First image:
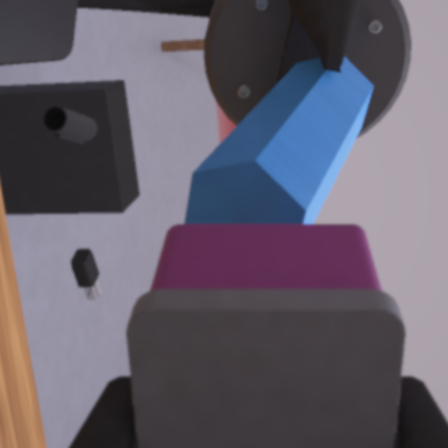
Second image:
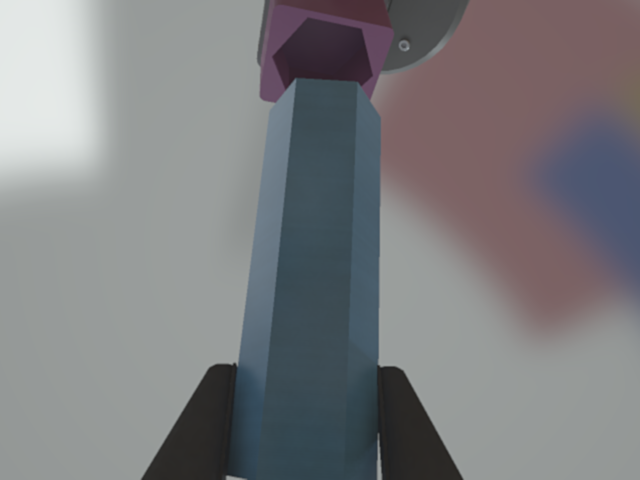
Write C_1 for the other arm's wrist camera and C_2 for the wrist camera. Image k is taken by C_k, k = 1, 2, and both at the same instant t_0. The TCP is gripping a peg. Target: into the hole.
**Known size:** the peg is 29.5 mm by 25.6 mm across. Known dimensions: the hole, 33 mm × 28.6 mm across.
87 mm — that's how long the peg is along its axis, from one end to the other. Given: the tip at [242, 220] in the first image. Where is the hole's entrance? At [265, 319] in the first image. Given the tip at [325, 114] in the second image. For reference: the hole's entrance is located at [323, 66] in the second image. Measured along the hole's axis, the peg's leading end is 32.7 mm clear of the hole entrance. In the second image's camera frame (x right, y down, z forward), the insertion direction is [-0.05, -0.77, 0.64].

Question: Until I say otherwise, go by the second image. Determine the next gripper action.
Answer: Swing the peg's back end 8° right and 15° closer to the camera, pivoting on its tip. Turn it 12° clockwise, as seen from its back end. Move the peg 6 mm farther from the camera. Then push it straight in.
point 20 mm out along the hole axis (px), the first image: [265, 261]
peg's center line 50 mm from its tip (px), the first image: [300, 136]
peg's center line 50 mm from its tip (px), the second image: [313, 296]
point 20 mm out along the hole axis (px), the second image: [327, 103]
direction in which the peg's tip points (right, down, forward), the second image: [0.06, -0.91, 0.40]
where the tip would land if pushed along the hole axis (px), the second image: [318, 50]
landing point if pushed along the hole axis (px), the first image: [236, 306]

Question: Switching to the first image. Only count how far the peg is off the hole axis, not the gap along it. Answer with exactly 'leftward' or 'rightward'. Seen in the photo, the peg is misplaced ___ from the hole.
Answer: leftward
